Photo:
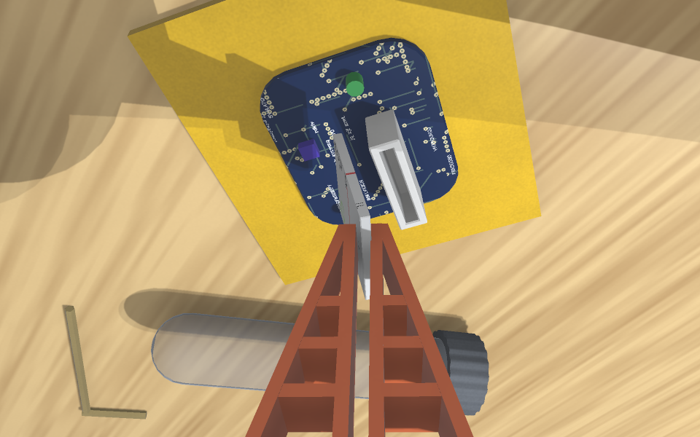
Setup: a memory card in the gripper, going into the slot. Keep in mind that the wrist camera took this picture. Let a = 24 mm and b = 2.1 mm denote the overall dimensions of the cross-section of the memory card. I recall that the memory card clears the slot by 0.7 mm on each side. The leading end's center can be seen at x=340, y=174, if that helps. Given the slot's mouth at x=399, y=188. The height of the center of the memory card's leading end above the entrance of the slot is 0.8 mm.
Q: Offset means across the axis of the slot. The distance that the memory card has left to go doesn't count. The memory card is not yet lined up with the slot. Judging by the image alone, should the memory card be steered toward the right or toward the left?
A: Toward the right
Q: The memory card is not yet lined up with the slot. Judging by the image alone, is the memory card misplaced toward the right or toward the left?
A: Toward the left
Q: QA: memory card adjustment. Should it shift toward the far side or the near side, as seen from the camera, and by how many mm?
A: Far side, 8 mm
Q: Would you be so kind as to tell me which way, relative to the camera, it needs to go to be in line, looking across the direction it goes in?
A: Away from the camera
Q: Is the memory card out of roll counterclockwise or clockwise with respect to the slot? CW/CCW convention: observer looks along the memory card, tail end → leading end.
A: Clockwise
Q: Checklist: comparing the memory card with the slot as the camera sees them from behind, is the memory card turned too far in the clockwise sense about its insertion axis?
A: Yes
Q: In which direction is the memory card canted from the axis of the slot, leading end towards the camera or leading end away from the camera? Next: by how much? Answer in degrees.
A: Away, 2°
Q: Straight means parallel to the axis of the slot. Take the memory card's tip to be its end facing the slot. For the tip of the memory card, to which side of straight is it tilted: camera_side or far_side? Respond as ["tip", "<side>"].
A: ["tip", "far_side"]
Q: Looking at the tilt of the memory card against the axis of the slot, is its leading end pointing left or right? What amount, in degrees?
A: Left, 8°
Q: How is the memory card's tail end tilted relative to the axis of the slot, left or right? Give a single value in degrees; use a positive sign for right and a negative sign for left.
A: 8
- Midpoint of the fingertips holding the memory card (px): x=364, y=241
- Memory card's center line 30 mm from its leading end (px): x=365, y=254
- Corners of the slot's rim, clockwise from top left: x=379, y=153, x=393, y=148, x=418, y=220, x=406, y=223
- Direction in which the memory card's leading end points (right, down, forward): [-0.19, -0.62, 0.76]
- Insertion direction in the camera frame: [-0.06, -0.67, 0.74]
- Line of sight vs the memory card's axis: 36°
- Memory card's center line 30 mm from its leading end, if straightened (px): x=346, y=261
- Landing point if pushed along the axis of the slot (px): x=340, y=172
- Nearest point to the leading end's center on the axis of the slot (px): x=400, y=190
